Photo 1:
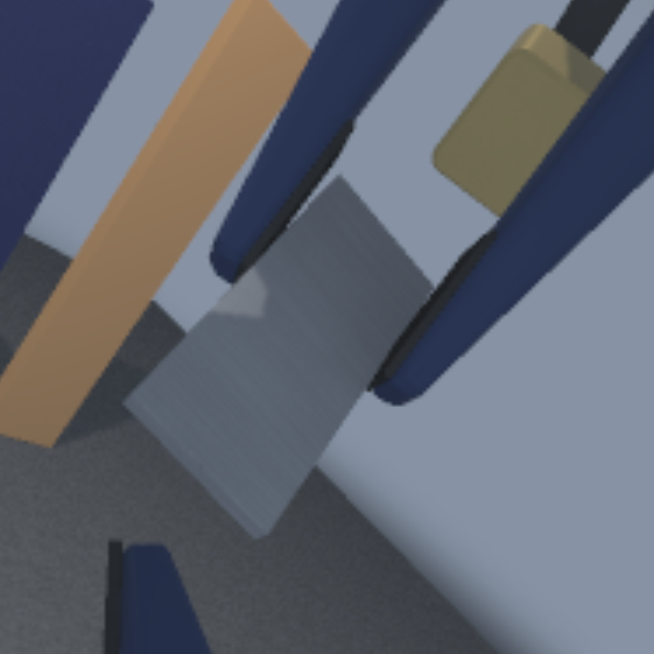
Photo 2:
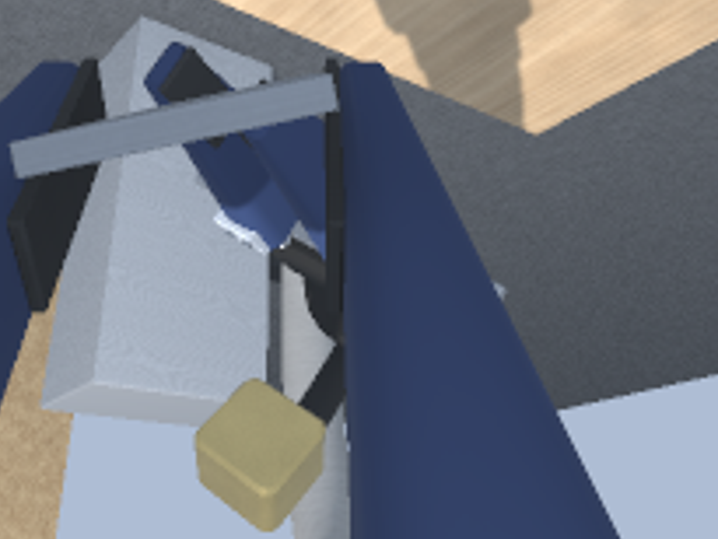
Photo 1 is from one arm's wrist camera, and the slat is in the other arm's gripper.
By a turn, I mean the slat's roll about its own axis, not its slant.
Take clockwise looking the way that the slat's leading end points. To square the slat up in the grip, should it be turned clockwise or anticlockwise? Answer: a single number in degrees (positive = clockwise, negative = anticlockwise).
+12

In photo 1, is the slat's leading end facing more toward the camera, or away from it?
Toward

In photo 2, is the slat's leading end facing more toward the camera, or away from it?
Away
